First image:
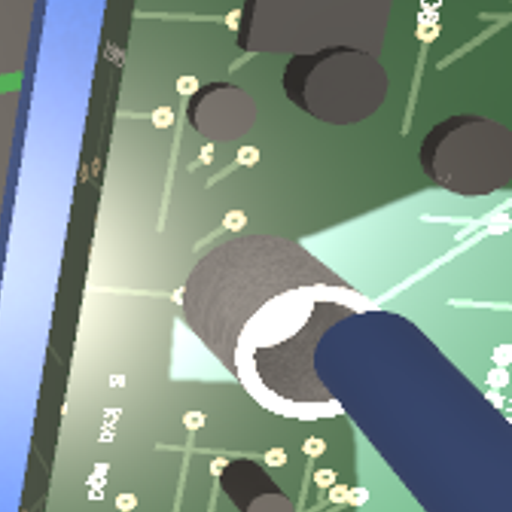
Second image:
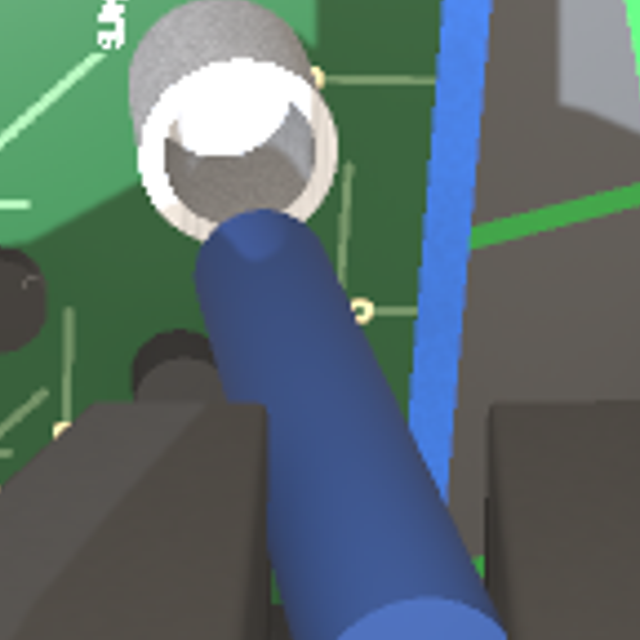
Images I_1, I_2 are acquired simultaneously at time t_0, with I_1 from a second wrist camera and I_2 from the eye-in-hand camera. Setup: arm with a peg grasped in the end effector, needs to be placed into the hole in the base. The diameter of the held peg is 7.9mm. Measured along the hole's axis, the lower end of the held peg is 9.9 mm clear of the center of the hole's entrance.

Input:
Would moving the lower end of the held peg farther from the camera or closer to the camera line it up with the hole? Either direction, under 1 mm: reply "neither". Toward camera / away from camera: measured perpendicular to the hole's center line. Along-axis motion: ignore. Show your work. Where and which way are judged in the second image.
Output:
The second image: tip at [261, 274], hole at [239, 154]
The first image: tip at [369, 355], hole at [314, 352]
Let g be the gap along the axis, d the offset away from the second image's camera, and s the offset to the right in the second image
s ≈ -0.7 mm
In the second image it looks 7.1 mm out along the axis: 0.36 g + 0.93 d + 0.01 s = 7.1
In the first image it looks 2.5 mm out along the axis: 0.5 g - 0.73 d - 0.47 s = 2.5
Solving: g = 9.9 mm, d = 3.8 mm
Answer: closer
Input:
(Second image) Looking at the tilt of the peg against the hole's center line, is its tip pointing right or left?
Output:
left
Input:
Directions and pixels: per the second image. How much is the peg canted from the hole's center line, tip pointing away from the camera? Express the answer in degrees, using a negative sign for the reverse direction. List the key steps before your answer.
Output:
If it were straight, the peg would be seen about 24° from end-on
It's seen about 18° from end-on
Its back end leans 24 - 18 = 6° closer to the camera, so its tip points farther from the camera
Answer: 6
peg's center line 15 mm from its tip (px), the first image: [458, 456]
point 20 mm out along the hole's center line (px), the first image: [425, 456]
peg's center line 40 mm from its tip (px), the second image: [365, 552]
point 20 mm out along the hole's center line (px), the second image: [276, 281]
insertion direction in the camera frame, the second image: [-0.18, -0.34, 0.92]
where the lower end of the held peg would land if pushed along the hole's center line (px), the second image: [244, 212]
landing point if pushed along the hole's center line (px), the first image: [317, 310]
